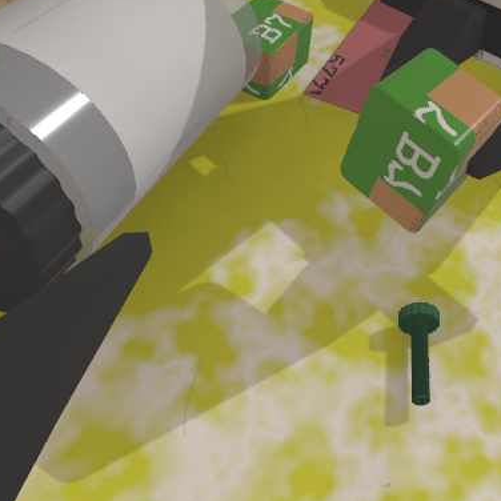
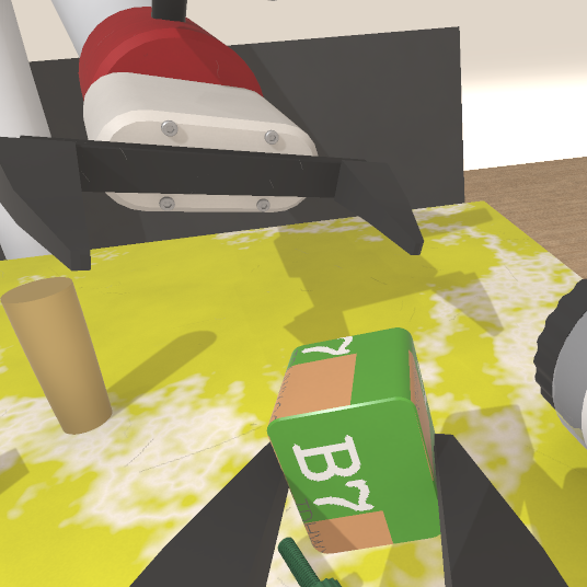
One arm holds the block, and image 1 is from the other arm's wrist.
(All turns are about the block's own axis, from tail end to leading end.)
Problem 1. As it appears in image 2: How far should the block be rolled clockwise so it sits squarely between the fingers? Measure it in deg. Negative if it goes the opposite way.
12

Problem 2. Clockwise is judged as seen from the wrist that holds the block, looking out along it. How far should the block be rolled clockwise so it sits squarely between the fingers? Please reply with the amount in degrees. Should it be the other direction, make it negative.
12

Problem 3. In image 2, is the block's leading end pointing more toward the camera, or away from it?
Away

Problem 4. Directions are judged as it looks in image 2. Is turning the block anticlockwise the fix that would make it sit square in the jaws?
No
